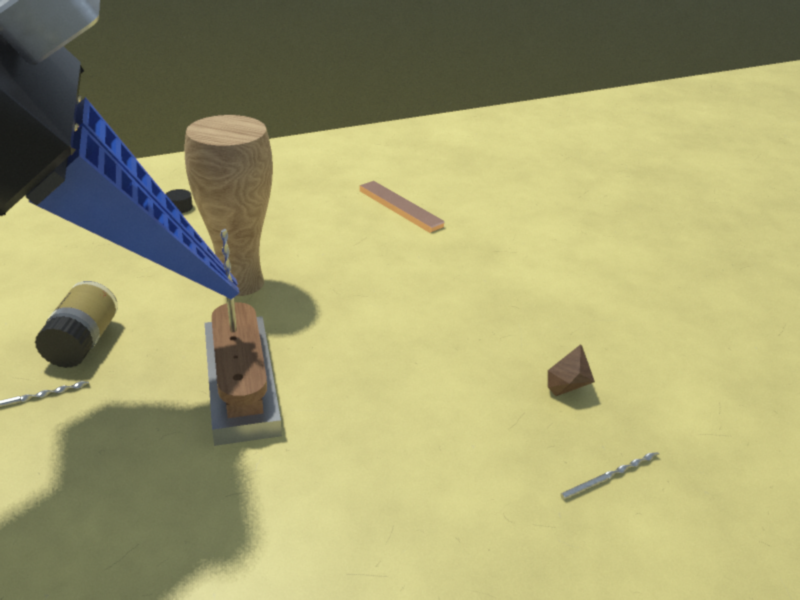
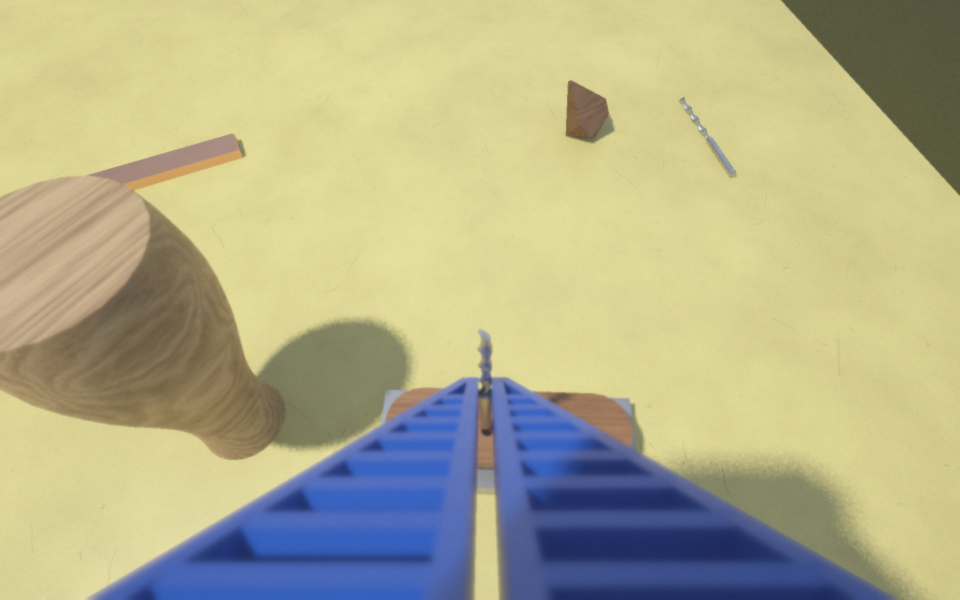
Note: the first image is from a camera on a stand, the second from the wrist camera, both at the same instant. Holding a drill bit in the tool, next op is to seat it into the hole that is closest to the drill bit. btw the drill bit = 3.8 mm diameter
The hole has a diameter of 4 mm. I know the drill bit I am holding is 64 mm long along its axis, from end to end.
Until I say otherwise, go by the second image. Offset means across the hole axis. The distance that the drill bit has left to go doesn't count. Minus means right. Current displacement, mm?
1 mm
